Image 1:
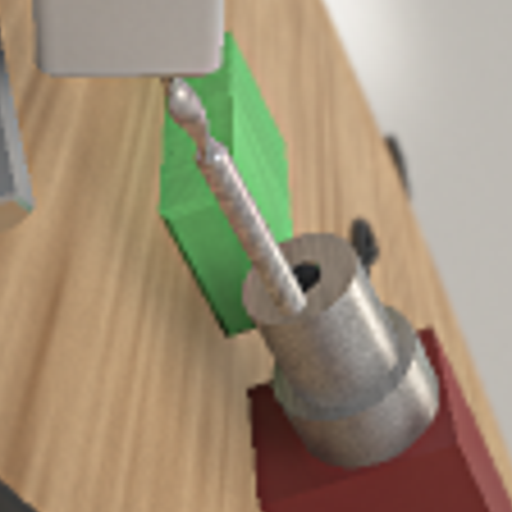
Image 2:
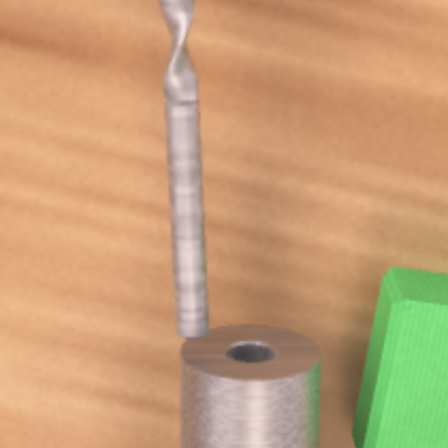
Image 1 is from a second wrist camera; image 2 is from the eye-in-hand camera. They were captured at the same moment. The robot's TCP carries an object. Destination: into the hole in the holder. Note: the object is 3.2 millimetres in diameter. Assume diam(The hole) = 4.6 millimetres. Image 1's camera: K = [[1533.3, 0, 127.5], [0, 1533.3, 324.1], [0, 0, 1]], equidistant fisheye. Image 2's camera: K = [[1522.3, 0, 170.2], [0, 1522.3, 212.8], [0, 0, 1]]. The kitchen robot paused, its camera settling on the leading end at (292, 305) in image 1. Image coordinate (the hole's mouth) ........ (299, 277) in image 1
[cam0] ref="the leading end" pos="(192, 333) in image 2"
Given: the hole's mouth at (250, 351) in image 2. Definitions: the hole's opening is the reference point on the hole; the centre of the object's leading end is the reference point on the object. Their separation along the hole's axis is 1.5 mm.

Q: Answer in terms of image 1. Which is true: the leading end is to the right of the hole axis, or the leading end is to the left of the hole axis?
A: left

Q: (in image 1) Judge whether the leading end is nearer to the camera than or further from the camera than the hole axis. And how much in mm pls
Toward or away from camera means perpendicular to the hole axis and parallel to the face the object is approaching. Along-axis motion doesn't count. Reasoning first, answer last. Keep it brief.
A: Image 1: leading end at (292, 305), hole at (299, 277)
Image 2: leading end at (192, 333), hole at (250, 351)
Let g be the gap along the axis, d the offset away from image 1's camera, and s the offset to the right in image 1
s ≈ -2.0 mm
In image 1 it looks -2.2 mm out along the axis: 0.76 g + 0.65 d + 0.01 s = -2.2
In image 2 it looks -5.5 mm across the axis (right is positive): 0.96 d + 0.3 s = -5.5
Solving: g = 1.5 mm, d = -5.1 mm
Final answer: nearer, 5.1 mm

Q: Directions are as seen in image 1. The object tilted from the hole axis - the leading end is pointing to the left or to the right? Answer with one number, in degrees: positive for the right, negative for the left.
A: 0

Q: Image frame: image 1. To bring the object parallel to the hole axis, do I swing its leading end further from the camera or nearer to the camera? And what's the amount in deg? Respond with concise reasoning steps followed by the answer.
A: If it were straight, the object would be seen about 49° from end-on
It's seen about 46° from end-on
Its rear end leans 49 - 46 = 3° nearer to the camera, so its leading end points further from the camera
Final answer: nearer, 3 degrees

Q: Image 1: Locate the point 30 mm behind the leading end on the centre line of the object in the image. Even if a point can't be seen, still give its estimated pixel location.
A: (178, 97)

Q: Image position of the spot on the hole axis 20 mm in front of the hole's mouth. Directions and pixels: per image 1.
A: (225, 142)

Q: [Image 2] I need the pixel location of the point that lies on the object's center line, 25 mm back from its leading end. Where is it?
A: (180, 76)

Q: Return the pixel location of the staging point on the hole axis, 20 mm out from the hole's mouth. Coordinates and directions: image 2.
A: (254, 147)

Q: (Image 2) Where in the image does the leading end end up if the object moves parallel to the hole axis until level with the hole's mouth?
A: (192, 348)

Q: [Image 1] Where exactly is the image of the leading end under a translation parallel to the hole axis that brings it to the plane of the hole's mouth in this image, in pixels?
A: (297, 315)
